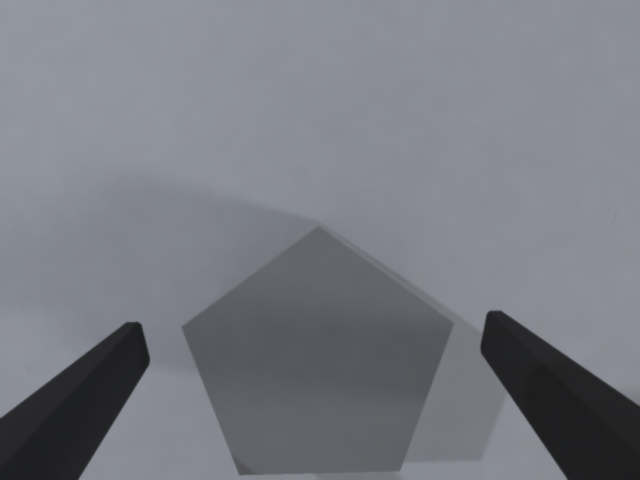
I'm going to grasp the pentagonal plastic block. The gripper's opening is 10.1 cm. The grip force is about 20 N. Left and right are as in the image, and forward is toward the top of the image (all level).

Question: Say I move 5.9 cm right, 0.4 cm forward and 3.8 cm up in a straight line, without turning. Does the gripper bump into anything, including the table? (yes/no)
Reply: yes
